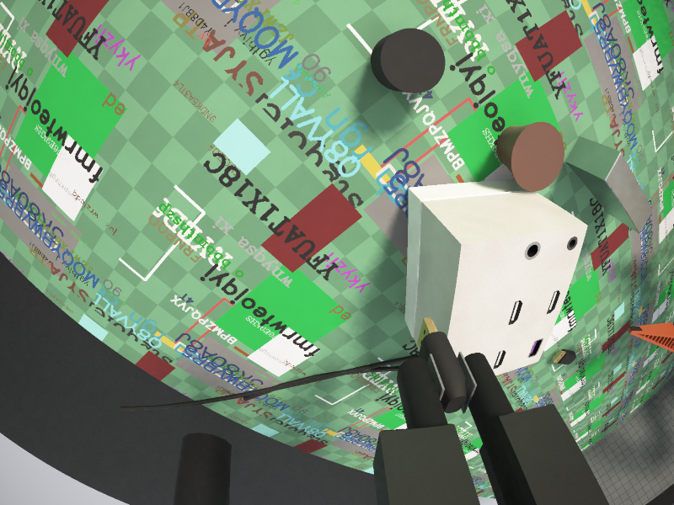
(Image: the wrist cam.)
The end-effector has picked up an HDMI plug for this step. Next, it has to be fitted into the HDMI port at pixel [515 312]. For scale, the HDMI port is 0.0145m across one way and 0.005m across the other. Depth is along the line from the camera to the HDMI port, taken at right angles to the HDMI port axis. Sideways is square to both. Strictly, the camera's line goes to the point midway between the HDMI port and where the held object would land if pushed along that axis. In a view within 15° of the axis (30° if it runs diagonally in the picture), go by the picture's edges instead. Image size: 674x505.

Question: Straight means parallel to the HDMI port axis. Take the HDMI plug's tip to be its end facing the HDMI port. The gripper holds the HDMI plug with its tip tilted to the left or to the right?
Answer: The tip is tilted to the right.

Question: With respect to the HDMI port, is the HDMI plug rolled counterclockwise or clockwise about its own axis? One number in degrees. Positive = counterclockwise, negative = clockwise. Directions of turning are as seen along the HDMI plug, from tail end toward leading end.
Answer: -6

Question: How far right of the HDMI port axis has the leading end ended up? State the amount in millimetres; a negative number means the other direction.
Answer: -37.3

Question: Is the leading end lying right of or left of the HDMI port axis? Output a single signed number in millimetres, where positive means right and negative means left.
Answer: -37.3
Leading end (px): (425, 329)
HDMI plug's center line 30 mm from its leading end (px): (448, 388)
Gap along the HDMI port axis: 1.5 mm
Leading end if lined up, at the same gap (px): (517, 314)
